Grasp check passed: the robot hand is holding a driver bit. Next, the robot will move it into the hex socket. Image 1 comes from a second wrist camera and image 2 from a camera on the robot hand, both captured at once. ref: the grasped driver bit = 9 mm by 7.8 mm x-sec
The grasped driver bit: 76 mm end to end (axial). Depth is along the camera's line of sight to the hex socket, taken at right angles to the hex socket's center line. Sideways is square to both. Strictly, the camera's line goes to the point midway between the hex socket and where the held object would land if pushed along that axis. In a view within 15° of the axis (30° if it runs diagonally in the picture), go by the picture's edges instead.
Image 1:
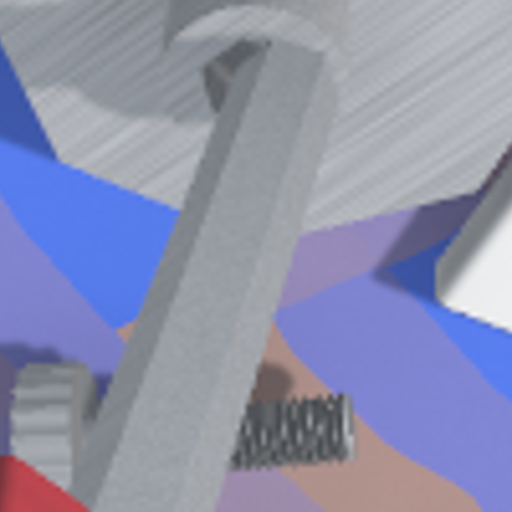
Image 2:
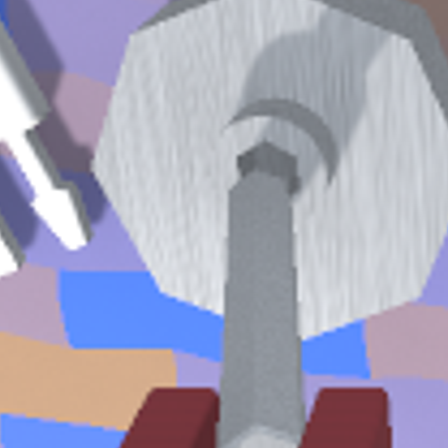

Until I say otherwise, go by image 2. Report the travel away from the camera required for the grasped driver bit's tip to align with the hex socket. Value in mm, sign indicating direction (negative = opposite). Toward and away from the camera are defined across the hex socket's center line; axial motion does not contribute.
-3.1
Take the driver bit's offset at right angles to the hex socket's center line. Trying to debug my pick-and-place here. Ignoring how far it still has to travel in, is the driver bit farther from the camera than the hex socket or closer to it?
Farther
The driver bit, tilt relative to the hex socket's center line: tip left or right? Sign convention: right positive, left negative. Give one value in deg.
-10
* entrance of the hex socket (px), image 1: [254, 84]
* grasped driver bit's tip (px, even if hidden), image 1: [289, 81]
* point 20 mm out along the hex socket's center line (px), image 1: [243, 239]
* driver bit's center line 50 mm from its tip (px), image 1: [162, 439]
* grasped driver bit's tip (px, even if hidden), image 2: [261, 198]
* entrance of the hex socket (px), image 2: [268, 173]
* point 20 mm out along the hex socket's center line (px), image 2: [236, 224]
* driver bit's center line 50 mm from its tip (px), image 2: [262, 350]
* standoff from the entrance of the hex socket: 1.3 mm
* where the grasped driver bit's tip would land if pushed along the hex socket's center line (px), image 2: [263, 195]
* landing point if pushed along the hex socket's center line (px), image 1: [289, 71]
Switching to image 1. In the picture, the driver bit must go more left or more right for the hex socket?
More left
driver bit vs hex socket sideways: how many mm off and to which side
2.9 mm, right
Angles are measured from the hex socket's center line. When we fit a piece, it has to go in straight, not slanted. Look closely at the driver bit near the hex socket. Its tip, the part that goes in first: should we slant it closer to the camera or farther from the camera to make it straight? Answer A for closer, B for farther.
A
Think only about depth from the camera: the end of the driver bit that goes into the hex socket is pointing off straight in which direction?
Away from the camera
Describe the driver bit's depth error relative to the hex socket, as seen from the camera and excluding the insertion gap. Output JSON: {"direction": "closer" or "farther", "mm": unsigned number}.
{"direction": "closer", "mm": 1.5}
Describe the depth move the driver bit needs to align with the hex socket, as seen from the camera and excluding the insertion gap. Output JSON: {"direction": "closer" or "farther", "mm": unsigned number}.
{"direction": "farther", "mm": 1.5}
